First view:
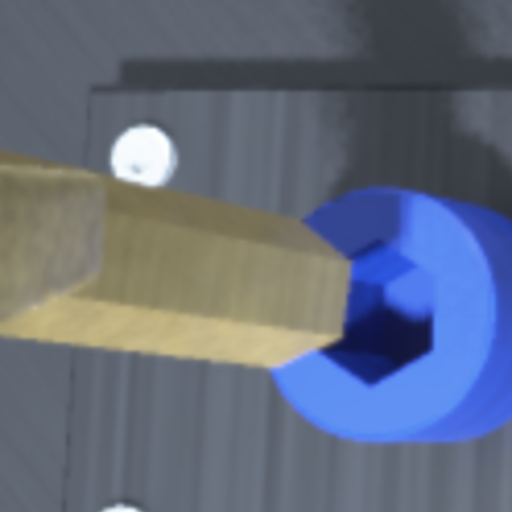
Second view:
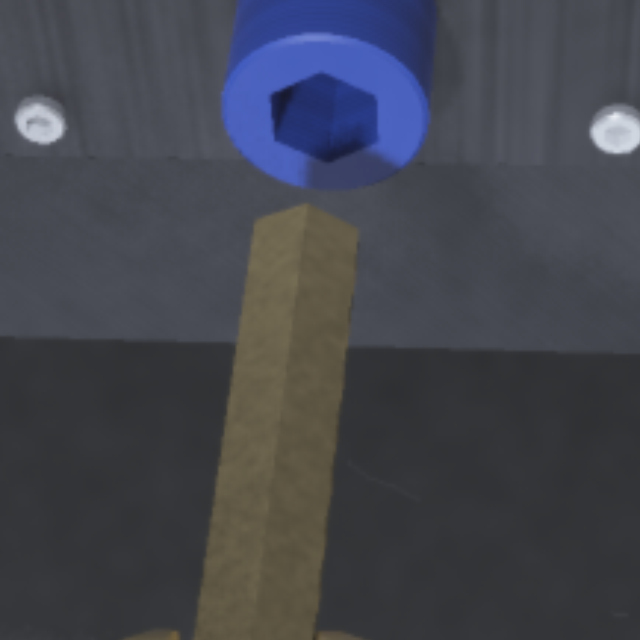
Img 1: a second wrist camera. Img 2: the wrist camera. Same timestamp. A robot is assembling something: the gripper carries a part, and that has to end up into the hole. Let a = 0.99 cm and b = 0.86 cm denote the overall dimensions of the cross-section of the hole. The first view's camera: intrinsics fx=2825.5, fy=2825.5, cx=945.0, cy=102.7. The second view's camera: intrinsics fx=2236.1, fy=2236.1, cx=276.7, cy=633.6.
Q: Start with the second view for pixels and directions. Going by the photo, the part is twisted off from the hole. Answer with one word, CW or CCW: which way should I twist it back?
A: CCW

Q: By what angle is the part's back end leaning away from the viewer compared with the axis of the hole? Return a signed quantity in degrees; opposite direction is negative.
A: 1
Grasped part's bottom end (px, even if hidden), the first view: (291, 294)
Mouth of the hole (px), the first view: (374, 313)
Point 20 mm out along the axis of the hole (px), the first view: (231, 296)
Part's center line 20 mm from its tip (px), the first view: (130, 265)
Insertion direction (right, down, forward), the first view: [0.23, 0.12, 0.97]
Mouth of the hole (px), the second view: (324, 118)
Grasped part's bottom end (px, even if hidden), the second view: (306, 239)
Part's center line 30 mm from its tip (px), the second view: (266, 555)
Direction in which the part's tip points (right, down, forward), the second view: [0.10, -0.84, 0.54]
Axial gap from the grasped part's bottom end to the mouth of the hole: 13 mm
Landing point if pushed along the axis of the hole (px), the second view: (321, 123)
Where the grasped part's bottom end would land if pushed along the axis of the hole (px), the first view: (379, 304)
